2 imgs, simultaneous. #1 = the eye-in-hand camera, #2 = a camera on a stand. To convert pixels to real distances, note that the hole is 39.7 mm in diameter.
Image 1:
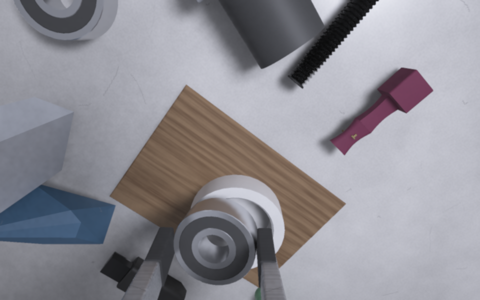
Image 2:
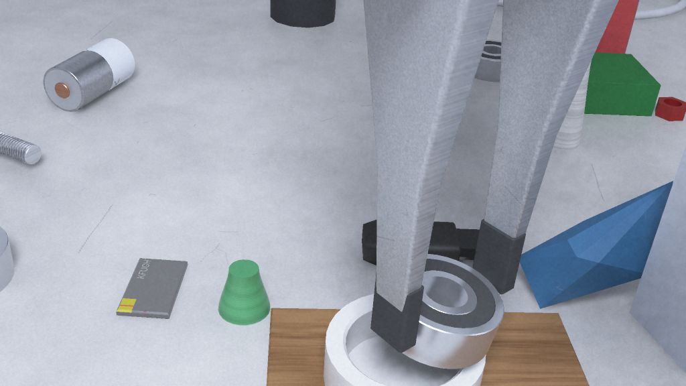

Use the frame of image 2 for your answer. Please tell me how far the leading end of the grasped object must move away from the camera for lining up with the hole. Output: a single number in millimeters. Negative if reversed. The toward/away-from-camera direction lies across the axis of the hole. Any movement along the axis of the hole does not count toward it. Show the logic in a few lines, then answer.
Image 2: leading end at [432, 324], hole at [405, 343]
Image 1: leading end at [219, 233], hole at [235, 231]
Let g be the gap along the axis, d the offset away from image 2's camera, and s the offset to the right in image 2
s ≈ 7.8 mm
In image 2 it looks 7.3 mm out along the axis: 0.74 g + 0.67 d - 0.01 s = 7.3
In image 1 it looks -7.7 mm across the axis (right is positive): -0.74 d - 0.67 s = -7.7
Solving: g = 6.9 mm, d = 3.3 mm
Answer: -3.3
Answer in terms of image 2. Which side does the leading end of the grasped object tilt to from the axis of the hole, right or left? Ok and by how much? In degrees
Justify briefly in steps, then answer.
Leading end at [432, 324]
10 mm back along its center line: [441, 301]
If it were straight, that would be at [436, 301]
The difference has a component of 5.3 px right
At about 3.13 px/mm, that's 5.3 / 3.13 = 1.7 mm
Its back end leans asin(1.7 / 10) = 10° that way, so its leading end points left
Answer: 10° left
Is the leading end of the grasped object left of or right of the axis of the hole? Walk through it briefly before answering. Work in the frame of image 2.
Leading end at [432, 324], hole at [405, 343]
Gap along the axis ≈ 7.0 mm
Pushed straight in, it lands at [429, 340]
Its miss has a component of 23.7 px right
Scale that way ≈ 3.03 px/mm
Offset = 23.7 / 3.03 = 7.8 mm
Answer: Right
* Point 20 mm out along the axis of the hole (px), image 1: [233, 257]
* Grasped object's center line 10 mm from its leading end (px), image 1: [215, 244]
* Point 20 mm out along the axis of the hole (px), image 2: [411, 296]
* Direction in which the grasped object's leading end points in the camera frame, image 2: [-0.23, 0.82, 0.52]
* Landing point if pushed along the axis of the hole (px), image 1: [221, 225]
